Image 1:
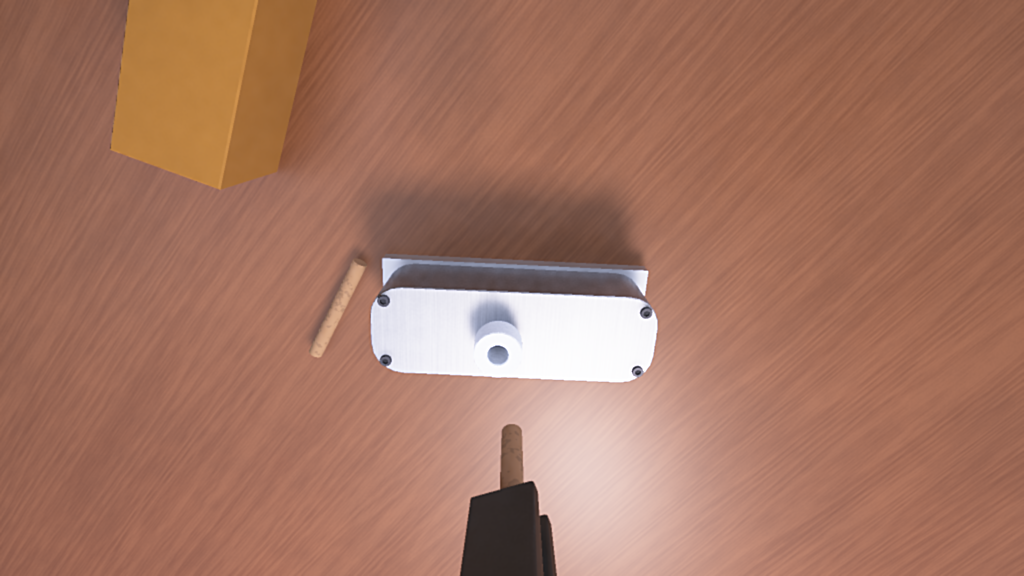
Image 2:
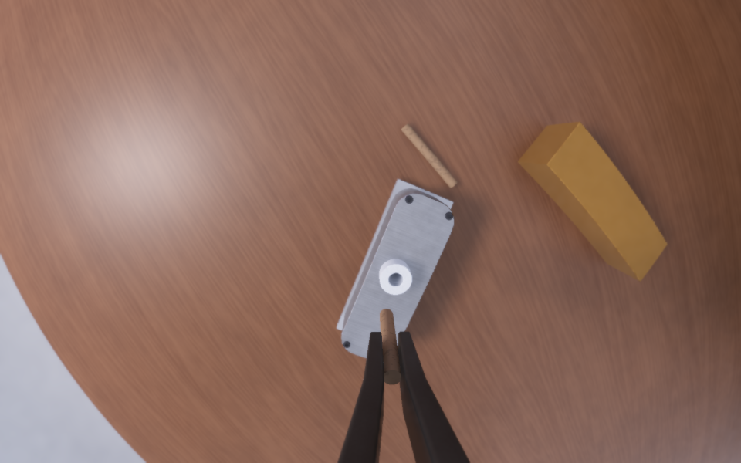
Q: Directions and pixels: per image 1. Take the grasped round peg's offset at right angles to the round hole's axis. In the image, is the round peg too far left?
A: No
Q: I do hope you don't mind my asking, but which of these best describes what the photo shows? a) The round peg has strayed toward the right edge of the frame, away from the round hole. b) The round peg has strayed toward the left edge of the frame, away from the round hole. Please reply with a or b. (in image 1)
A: a
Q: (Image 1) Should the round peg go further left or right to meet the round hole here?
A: left
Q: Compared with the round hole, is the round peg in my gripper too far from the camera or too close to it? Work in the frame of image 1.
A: It's too far from the camera.
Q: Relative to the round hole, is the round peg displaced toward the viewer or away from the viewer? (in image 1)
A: Away from the viewer
